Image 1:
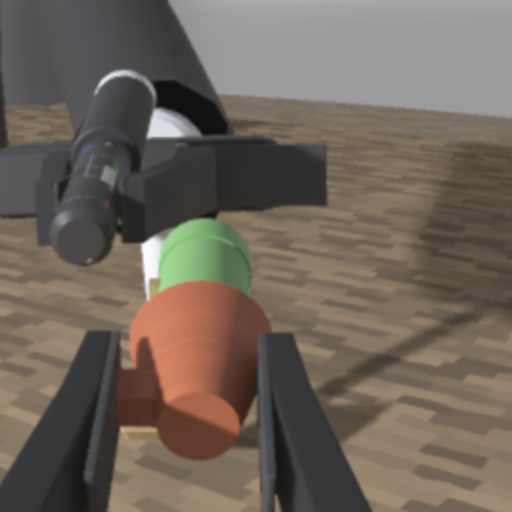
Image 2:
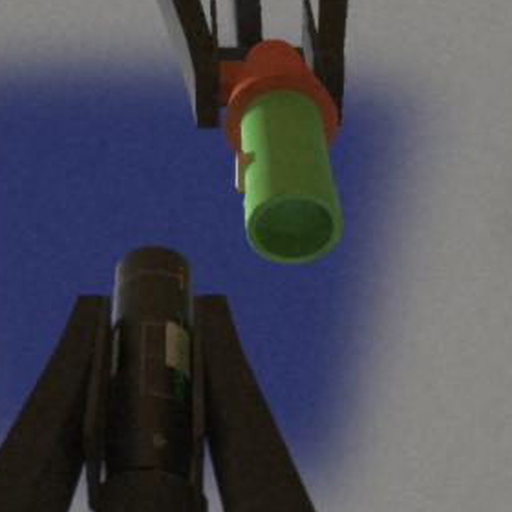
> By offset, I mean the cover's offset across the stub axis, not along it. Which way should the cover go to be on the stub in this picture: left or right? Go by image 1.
left
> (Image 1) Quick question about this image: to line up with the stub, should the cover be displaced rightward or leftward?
It should be displaced leftward.
